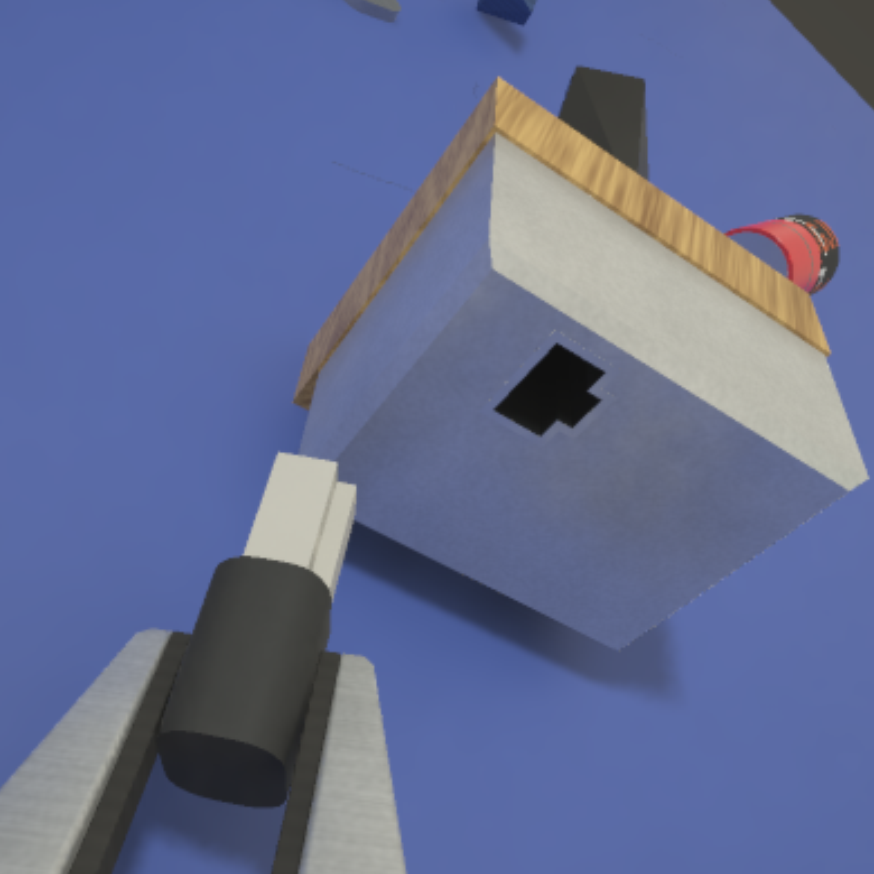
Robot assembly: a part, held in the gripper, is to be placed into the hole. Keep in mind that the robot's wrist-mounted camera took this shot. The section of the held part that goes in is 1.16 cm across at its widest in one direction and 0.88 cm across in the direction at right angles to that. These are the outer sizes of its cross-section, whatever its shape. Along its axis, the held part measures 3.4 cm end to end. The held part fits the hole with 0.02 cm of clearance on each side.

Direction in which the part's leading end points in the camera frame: [0.17, -0.76, 0.63]
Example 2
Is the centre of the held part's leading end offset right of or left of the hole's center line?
Left
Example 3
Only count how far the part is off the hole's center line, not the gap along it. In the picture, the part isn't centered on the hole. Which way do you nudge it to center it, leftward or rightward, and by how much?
Rightward, 26 mm
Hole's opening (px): (548, 391)
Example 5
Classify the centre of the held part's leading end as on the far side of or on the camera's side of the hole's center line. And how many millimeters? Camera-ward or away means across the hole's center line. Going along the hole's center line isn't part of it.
Far side, 8 mm
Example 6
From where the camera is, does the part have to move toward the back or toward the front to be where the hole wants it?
front
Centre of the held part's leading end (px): (308, 489)
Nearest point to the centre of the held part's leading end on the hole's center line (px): (549, 465)
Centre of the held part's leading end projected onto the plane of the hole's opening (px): (325, 417)
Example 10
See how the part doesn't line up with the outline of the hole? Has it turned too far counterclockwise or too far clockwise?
counterclockwise
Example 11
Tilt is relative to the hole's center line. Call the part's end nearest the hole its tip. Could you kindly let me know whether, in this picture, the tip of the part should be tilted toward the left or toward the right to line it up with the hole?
The tip should be tilted toward the left.
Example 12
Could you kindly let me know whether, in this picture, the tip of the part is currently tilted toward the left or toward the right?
The tip is tilted toward the right.
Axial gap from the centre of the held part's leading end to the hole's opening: 13 mm
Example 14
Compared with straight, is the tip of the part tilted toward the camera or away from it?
The tip is tilted 6° toward the camera.
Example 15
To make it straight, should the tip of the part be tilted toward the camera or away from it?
The tip should be tilted 6° away from the camera.
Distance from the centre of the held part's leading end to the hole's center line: 27 mm
